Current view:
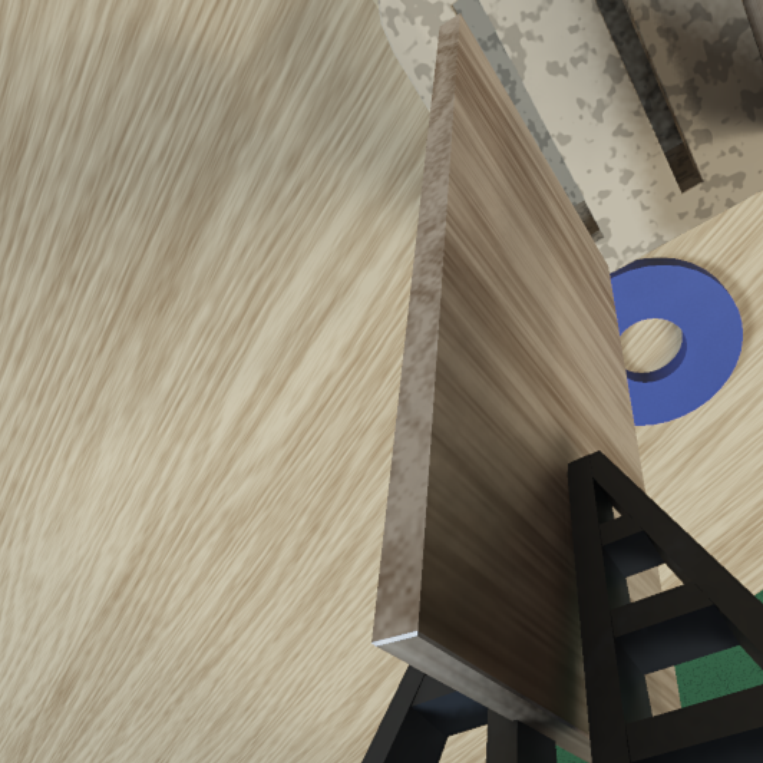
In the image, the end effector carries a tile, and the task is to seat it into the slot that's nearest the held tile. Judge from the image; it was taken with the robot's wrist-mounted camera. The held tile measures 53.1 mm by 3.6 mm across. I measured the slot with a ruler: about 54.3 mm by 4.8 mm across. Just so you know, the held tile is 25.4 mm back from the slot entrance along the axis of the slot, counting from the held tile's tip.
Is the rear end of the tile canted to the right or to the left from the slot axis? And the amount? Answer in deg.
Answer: Left, 1 deg
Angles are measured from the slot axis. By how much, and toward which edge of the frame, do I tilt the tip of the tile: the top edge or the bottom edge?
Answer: 15° toward the bottom edge
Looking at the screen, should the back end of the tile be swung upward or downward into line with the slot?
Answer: upward
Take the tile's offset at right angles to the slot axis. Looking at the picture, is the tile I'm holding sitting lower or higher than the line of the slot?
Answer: higher
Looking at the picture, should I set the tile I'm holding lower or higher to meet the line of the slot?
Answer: lower
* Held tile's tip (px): (535, 162)
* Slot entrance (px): (534, 131)
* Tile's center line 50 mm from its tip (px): (551, 374)
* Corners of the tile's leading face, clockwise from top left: (439, 26), (460, 12), (608, 265), (591, 273)
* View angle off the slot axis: 13 deg
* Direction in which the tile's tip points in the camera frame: [0.01, -0.78, 0.63]
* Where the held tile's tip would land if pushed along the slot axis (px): (526, 127)
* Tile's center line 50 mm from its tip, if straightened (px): (565, 281)
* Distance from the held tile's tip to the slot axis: 2 mm
